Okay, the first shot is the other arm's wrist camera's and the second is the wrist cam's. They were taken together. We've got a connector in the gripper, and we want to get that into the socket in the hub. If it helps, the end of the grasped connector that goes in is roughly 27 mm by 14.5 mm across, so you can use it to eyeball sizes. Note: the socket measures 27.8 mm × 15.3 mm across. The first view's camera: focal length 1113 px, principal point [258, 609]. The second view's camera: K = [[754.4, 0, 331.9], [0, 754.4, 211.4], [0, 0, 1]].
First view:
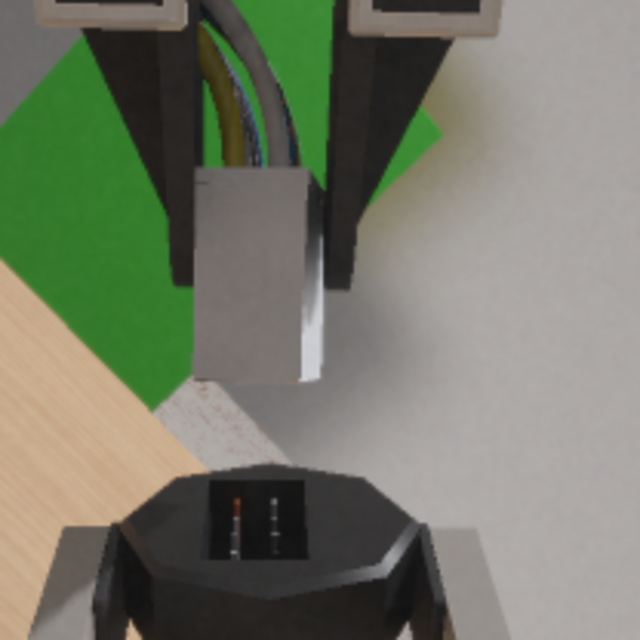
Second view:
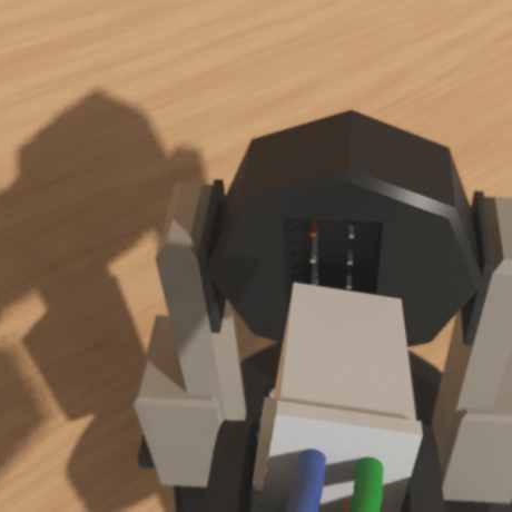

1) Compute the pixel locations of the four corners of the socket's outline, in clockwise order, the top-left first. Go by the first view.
[209, 480], [303, 480], [308, 559], [199, 559]

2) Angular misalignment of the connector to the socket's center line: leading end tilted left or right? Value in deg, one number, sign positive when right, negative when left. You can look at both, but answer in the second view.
-1.1

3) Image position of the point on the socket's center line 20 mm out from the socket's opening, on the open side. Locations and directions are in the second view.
[324, 384]

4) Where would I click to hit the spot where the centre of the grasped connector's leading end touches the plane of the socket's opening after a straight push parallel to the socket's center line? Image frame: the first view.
[261, 507]

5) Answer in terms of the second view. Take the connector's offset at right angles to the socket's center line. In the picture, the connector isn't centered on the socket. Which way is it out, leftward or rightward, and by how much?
Rightward, 1 mm

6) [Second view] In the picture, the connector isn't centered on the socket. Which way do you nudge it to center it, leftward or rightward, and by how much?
Leftward, 1 mm

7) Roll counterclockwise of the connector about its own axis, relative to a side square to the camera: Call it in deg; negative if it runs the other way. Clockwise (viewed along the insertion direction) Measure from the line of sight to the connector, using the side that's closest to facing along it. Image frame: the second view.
-8.5

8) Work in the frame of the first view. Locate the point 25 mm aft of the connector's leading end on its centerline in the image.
[266, 197]

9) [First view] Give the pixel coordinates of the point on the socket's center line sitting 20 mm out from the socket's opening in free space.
[255, 388]

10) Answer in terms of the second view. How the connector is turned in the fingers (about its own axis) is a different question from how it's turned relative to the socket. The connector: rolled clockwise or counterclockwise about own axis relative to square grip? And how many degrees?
clockwise, 8.2°

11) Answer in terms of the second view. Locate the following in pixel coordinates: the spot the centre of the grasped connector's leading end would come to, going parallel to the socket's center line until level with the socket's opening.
[336, 266]

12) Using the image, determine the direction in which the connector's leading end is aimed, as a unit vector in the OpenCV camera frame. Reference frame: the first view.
[-0.03, 0.97, 0.22]

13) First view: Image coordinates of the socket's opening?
[255, 517]

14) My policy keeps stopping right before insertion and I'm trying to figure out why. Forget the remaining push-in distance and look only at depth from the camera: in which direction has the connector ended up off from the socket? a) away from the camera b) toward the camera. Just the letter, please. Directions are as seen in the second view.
b

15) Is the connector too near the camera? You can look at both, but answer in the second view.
Yes

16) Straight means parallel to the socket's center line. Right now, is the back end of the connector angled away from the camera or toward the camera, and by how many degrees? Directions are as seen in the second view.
Toward the camera, 16.8 degrees

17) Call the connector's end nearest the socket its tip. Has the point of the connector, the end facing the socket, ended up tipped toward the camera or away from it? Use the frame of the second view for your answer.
Away from it

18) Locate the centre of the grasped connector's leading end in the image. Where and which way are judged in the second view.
[330, 370]

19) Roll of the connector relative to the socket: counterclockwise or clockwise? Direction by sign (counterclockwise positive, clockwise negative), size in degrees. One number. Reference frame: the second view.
-8.2

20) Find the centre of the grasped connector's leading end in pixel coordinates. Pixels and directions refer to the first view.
[261, 380]

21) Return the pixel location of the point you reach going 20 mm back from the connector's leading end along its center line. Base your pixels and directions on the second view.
[327, 477]

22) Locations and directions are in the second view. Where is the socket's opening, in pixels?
[331, 281]

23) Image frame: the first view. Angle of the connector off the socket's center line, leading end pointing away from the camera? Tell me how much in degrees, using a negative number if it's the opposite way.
-16.8

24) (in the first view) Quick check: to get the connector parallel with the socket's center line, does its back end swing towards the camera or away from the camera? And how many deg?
towards, 16.8°
